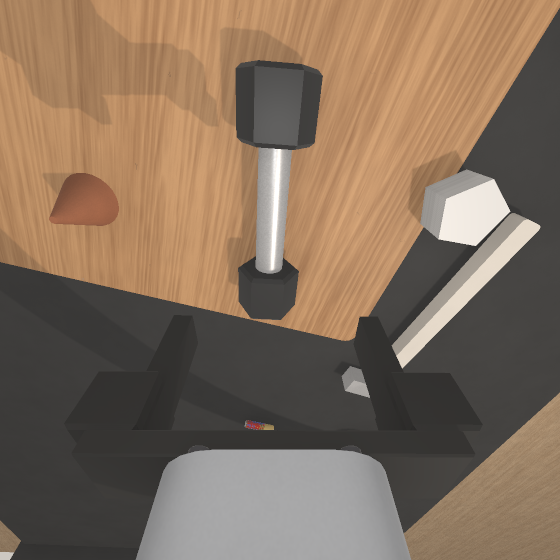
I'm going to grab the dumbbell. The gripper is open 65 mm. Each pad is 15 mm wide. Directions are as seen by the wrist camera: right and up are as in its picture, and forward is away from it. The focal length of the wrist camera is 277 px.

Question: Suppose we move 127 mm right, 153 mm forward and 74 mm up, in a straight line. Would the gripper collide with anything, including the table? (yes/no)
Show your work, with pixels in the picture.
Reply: Path of the gripper's tip: [276, 329] to [410, 223]
Height above the table: 158 mm to -10 mm
After 157 mm, a finger hits the pentagonal block at [440, 239].
Answer: yes
